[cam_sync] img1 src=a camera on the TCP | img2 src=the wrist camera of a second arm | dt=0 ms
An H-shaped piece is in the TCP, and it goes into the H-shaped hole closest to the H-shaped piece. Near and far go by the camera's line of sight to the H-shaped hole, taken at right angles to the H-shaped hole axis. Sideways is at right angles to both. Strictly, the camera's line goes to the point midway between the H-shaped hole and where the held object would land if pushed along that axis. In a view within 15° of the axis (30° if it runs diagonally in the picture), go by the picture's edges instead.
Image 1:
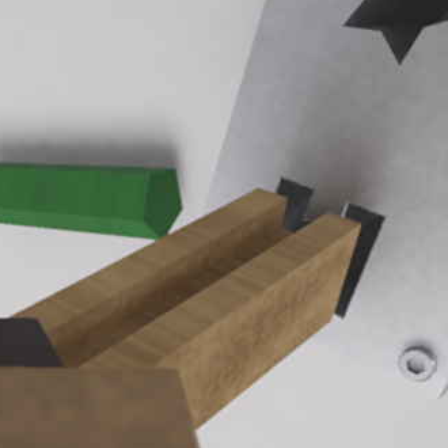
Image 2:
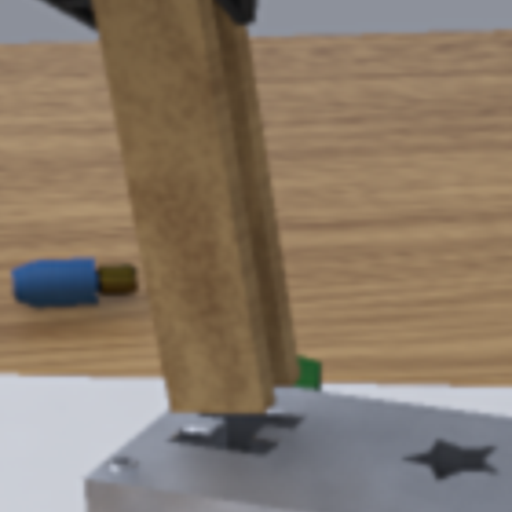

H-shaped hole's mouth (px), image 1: [311, 247]
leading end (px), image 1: [294, 253]
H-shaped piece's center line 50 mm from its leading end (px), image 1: [137, 356]
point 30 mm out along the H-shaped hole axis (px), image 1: [236, 280]
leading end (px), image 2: [236, 395]
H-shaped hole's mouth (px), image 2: [237, 428]
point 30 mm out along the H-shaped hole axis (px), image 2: [231, 286]
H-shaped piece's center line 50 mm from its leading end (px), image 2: [194, 147]
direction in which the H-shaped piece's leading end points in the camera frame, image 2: [0.11, 0.91, 0.41]
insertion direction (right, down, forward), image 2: [-0.01, 0.90, 0.44]
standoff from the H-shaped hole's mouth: 7.2 mm
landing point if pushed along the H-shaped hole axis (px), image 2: [238, 428]
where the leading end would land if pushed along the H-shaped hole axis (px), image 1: [311, 246]

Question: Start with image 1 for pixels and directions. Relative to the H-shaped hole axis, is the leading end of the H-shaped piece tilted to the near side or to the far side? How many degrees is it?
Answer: near side, 5°

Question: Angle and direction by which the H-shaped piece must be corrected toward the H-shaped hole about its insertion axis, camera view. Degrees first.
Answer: 2° clockwise

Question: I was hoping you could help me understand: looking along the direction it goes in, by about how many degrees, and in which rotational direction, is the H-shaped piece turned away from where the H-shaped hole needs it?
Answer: 2° counterclockwise

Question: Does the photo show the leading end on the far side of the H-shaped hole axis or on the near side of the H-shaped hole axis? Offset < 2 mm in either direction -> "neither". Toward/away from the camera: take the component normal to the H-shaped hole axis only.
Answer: neither

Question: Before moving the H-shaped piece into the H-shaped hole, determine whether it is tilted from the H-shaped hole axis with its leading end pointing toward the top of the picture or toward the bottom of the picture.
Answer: up

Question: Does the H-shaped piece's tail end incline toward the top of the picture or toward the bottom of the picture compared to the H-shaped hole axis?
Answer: down
